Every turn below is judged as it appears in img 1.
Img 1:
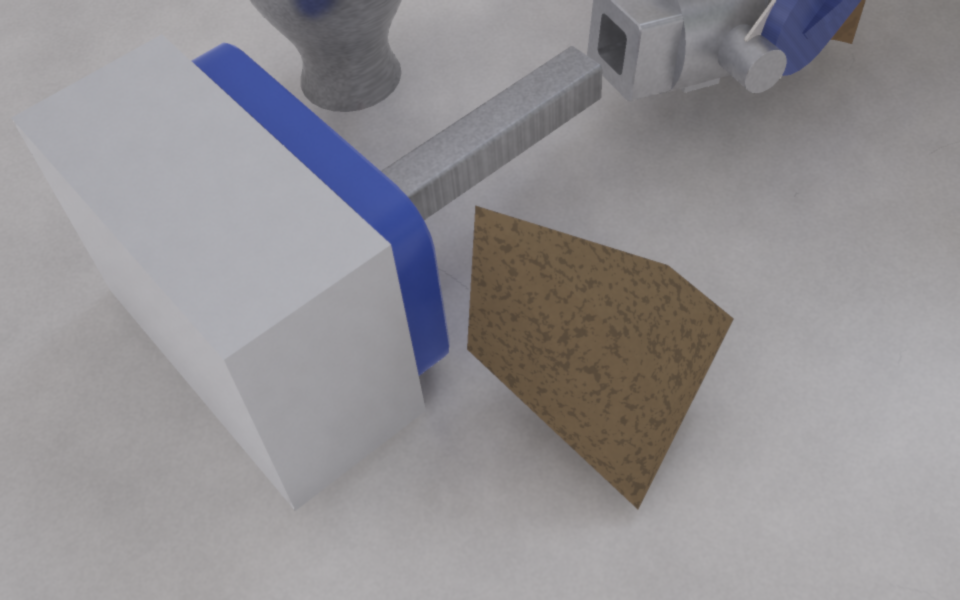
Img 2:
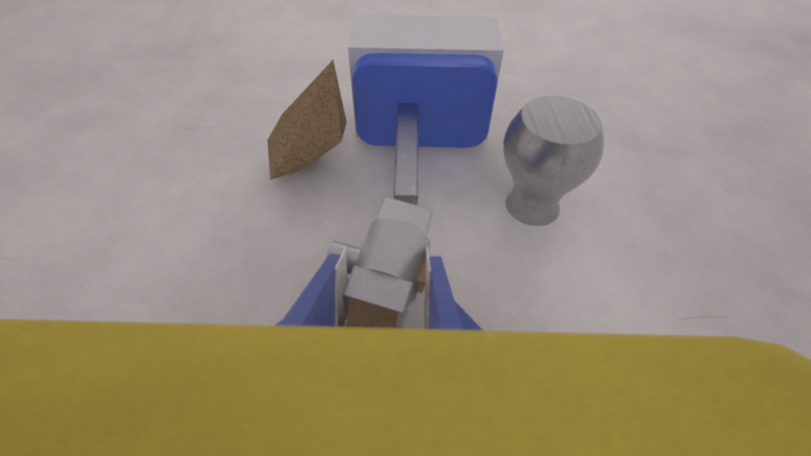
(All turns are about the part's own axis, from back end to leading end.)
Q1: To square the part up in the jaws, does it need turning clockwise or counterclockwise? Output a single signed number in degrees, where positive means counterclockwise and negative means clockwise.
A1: -3

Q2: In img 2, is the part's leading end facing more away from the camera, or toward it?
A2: away

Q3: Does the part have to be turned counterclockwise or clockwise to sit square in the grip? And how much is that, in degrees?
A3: clockwise, 3°
